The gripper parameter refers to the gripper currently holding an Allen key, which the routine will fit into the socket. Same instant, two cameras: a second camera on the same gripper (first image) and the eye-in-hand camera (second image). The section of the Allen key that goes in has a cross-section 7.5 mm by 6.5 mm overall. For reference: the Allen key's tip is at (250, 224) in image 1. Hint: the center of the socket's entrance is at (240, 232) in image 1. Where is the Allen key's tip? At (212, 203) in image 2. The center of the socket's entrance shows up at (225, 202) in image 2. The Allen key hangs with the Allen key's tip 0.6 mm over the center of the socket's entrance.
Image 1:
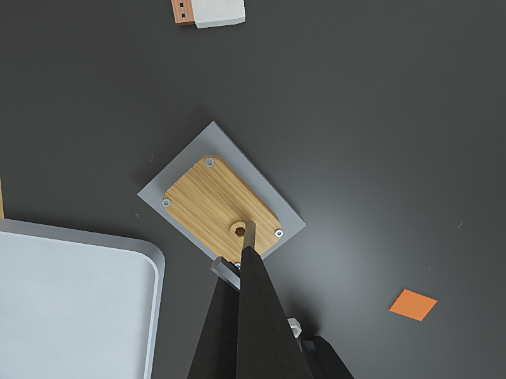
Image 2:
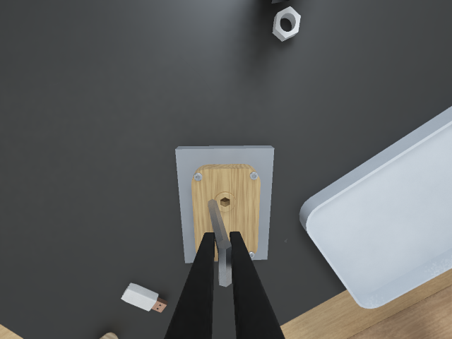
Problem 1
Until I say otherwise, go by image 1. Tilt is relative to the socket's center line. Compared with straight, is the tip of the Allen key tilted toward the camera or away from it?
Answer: The tip is tilted 6° toward the camera.
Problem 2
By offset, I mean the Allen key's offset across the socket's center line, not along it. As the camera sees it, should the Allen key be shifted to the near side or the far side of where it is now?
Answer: the far side
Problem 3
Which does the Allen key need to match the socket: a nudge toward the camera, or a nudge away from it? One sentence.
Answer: It needs a nudge away from the camera.
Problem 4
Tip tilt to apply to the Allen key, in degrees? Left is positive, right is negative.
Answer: +6°
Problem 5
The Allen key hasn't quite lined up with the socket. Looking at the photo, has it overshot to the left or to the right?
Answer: It has overshot to the right.
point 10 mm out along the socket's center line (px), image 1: (240, 239)
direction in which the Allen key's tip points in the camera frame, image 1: [0.04, -0.40, 0.92]
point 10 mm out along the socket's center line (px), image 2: (225, 209)
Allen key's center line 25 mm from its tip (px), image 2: (216, 220)
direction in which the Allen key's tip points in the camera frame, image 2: [-0.21, -0.29, 0.93]
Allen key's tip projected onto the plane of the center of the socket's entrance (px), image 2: (212, 202)
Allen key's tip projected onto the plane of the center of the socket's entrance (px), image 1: (250, 223)
